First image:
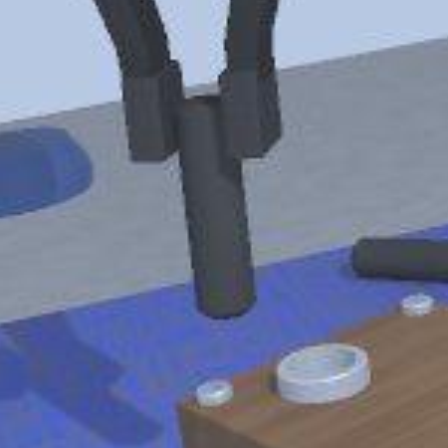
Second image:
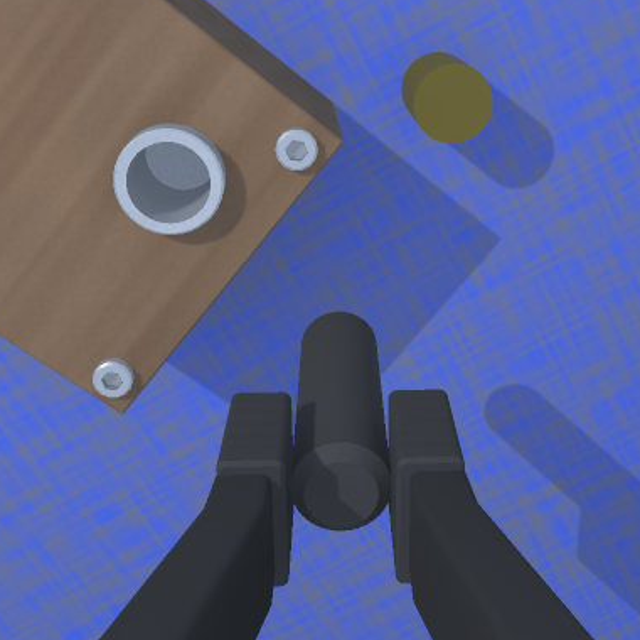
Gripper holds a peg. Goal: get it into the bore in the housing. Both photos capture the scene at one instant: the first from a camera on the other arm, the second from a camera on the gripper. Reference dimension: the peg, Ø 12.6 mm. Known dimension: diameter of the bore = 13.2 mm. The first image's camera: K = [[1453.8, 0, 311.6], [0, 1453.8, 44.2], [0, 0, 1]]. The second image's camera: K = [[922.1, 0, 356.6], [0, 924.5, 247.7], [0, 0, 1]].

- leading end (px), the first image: (227, 311)
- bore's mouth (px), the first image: (321, 361)
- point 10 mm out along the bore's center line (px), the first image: (313, 310)
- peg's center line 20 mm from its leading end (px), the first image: (216, 219)
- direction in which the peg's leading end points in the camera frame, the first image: [0.10, 0.98, 0.18]
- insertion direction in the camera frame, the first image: [0.15, 0.97, 0.17]
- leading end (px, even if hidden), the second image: (339, 342)
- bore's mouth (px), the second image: (168, 183)
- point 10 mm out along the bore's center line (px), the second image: (160, 200)
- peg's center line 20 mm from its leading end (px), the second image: (339, 397)
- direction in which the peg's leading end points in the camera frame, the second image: [-0.02, -0.31, 0.95]
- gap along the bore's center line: 0 mm
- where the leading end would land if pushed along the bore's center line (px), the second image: (338, 341)
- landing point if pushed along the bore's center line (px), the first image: (227, 312)
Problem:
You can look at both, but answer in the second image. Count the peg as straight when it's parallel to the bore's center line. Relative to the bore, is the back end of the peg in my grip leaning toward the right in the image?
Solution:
No
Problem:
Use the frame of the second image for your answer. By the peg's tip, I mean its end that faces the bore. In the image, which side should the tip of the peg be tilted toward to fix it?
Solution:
Left
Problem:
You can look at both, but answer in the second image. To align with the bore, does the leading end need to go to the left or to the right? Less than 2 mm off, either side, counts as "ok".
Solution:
left
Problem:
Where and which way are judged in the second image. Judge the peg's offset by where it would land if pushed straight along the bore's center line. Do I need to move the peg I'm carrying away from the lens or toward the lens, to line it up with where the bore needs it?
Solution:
I need to move it toward the lens.
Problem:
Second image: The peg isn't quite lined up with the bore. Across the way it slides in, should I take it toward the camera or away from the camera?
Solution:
toward
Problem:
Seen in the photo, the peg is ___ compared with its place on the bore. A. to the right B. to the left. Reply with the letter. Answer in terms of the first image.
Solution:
B
